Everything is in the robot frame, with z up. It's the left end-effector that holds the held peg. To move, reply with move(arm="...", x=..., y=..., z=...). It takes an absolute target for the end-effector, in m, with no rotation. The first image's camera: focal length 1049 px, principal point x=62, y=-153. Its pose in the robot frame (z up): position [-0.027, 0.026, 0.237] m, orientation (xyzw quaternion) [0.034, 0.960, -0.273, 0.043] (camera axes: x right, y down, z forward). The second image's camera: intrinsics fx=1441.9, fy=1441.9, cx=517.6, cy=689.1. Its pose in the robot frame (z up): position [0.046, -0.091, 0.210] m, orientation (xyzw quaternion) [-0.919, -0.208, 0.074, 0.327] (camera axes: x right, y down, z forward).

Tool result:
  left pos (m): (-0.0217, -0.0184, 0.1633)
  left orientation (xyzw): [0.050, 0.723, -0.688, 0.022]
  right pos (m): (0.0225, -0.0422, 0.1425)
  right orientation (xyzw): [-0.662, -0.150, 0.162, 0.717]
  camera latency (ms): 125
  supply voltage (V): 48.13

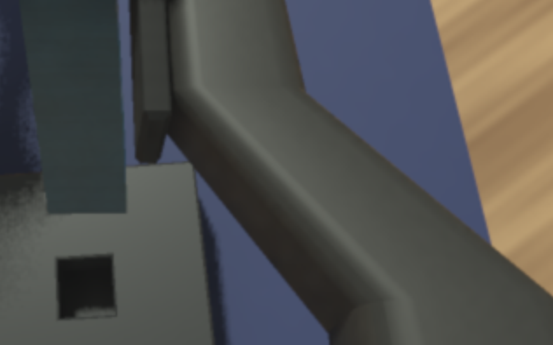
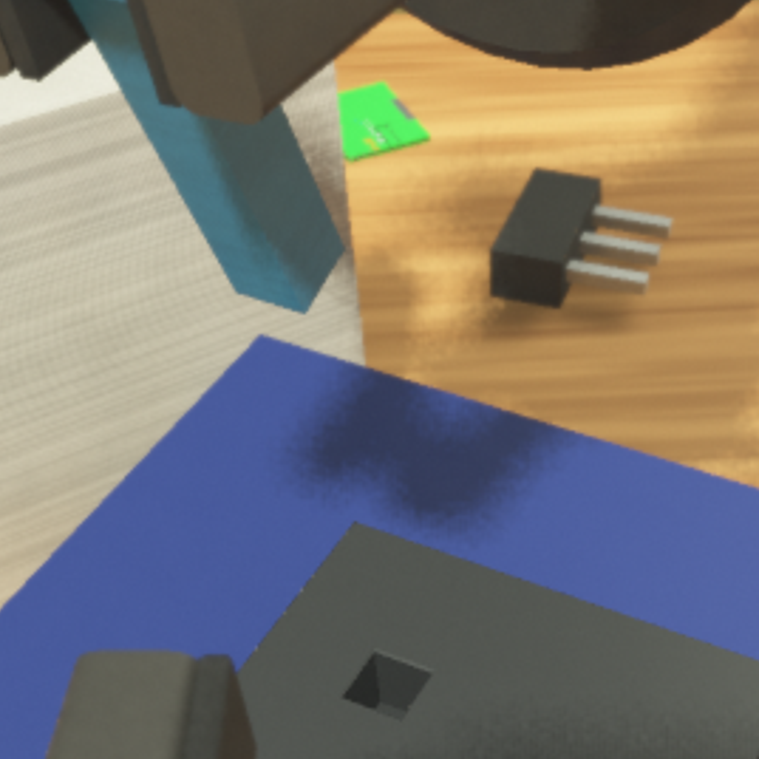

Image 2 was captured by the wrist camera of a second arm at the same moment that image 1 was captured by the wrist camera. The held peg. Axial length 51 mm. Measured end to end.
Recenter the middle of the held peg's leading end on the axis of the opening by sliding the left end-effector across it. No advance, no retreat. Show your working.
Now at (-0.0217, -0.0184, 0.1633)
Move by (0.0049, 0.0005, 0.0000)
x: -0.0217 + 0.0049 = -0.0168
y: -0.0184 + 0.0005 = -0.0179
z: 0.1633 + 0.0000 = 0.1633
Answer: move(arm="left", x=-0.0168, y=-0.0179, z=0.1633)
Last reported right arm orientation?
[-0.662, -0.150, 0.162, 0.717]
